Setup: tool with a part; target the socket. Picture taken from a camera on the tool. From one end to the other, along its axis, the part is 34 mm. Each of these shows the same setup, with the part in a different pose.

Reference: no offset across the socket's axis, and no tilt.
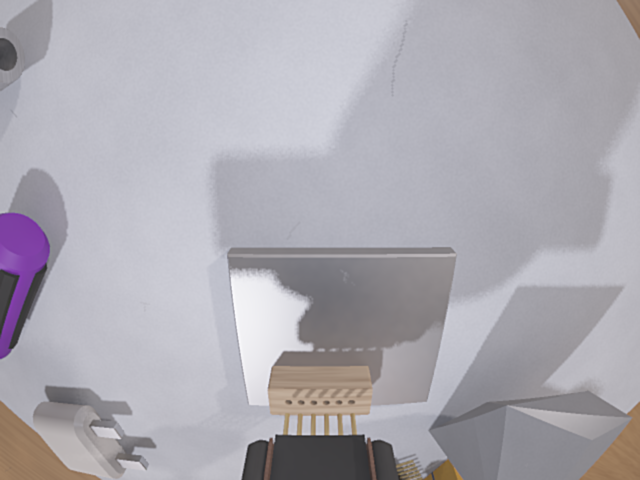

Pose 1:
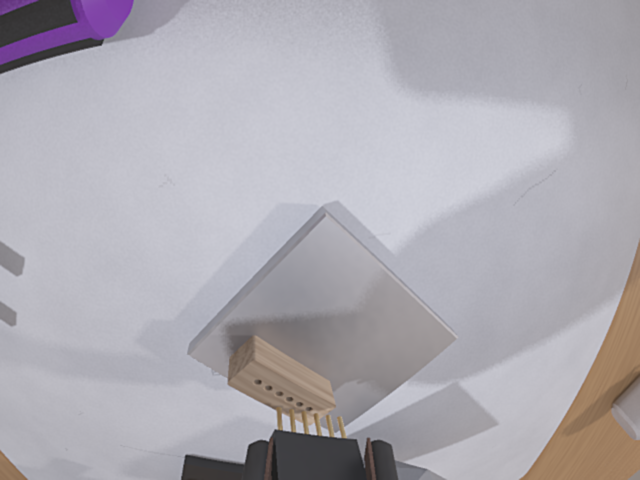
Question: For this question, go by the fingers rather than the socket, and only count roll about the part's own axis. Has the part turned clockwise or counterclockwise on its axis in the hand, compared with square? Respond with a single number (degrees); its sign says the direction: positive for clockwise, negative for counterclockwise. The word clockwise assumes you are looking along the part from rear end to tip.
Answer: +23

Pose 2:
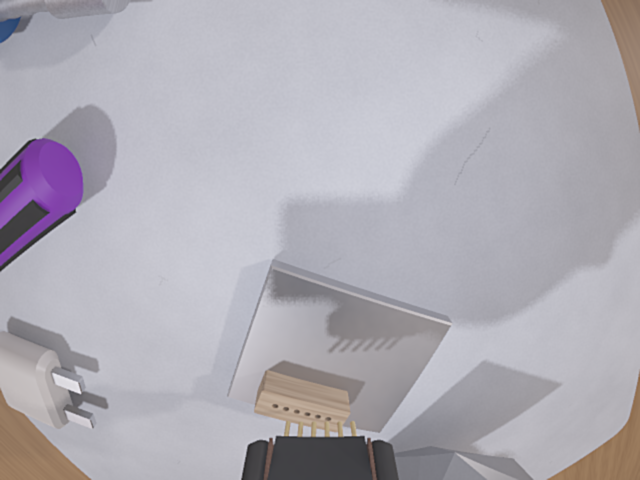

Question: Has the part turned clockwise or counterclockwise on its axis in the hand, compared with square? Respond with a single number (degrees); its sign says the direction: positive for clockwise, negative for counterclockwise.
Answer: 0

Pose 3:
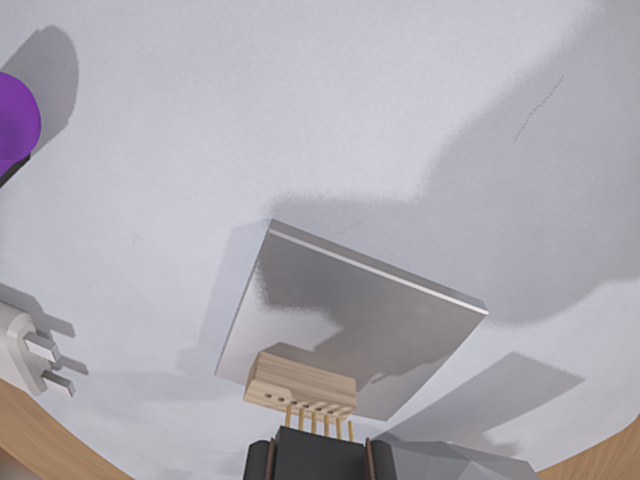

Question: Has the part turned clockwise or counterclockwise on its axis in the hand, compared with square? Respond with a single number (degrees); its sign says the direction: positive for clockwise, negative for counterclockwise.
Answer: +21

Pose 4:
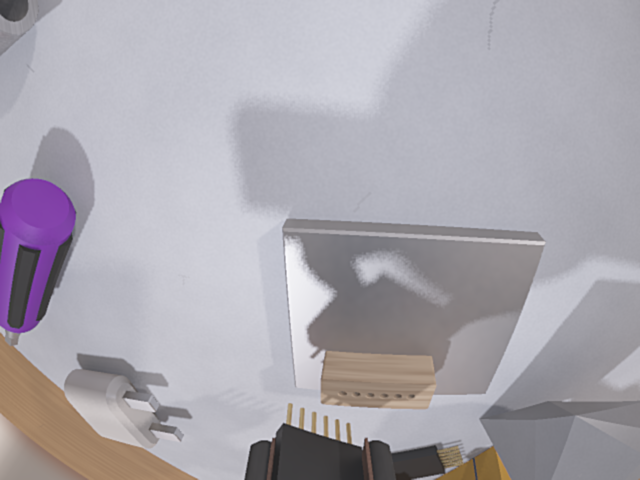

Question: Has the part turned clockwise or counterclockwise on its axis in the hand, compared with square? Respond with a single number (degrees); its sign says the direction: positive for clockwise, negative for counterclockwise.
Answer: +28

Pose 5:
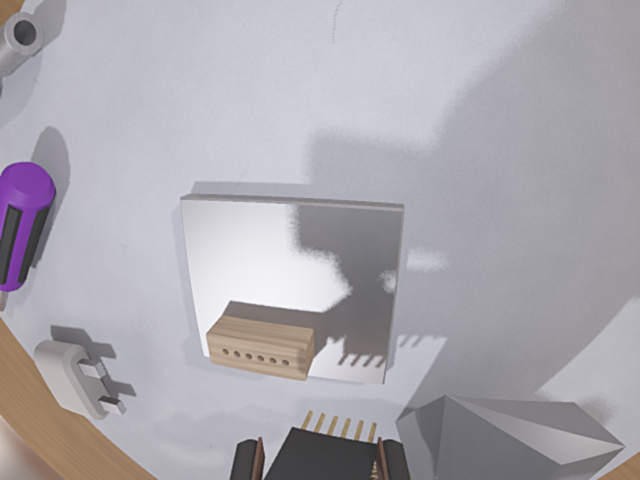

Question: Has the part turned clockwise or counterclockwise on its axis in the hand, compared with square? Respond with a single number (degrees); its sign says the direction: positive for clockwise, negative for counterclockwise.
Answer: +1

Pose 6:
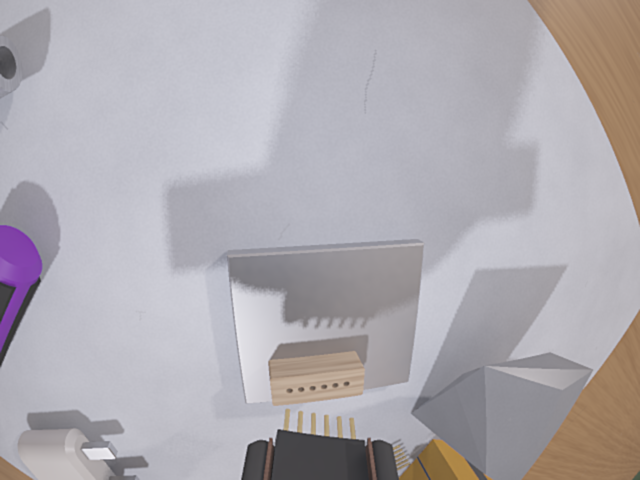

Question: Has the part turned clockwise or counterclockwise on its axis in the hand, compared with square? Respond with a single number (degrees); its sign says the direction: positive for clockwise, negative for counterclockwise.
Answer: +12

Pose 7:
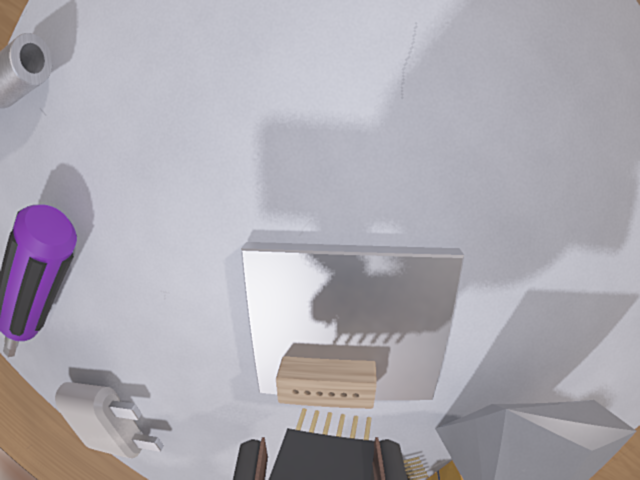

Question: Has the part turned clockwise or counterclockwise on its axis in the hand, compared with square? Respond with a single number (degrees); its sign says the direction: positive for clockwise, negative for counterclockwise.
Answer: 0
